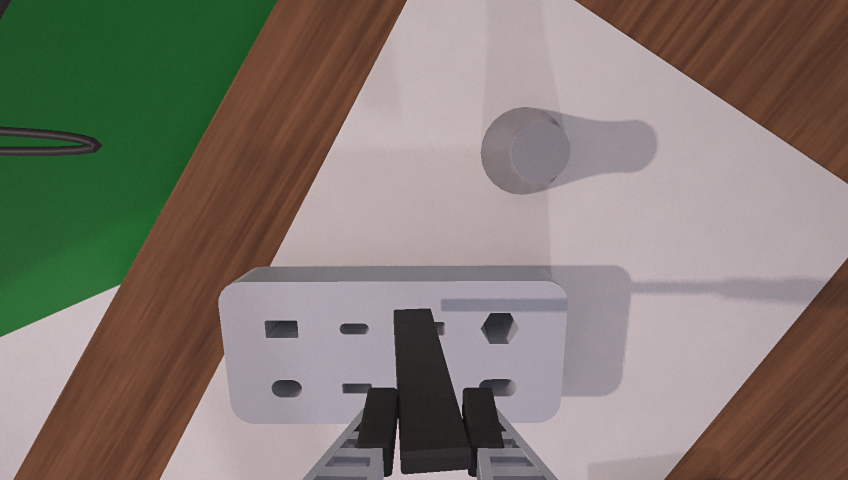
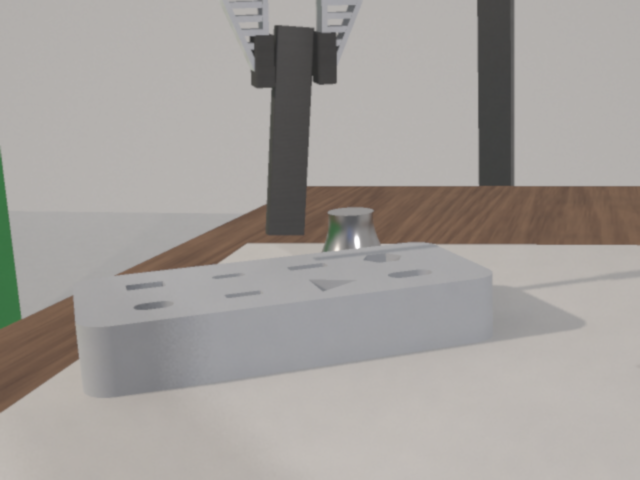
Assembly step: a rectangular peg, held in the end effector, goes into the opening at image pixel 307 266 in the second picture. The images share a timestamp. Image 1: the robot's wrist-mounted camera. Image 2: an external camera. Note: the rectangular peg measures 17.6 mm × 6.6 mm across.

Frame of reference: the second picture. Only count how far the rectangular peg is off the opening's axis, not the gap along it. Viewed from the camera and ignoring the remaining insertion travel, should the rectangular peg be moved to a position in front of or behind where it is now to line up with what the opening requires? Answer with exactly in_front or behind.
in_front
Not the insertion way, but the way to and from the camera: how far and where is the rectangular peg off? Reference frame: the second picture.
11 mm too far from the camera
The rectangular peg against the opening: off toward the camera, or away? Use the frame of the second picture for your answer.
away
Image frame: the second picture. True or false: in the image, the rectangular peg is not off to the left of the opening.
False
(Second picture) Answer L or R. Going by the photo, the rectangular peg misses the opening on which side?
L
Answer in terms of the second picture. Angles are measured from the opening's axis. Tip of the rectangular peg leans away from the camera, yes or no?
No
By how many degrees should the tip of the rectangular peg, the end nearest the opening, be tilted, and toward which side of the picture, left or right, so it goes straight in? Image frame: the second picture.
6° to the right
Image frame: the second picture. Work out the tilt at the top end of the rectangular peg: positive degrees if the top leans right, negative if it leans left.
+6°
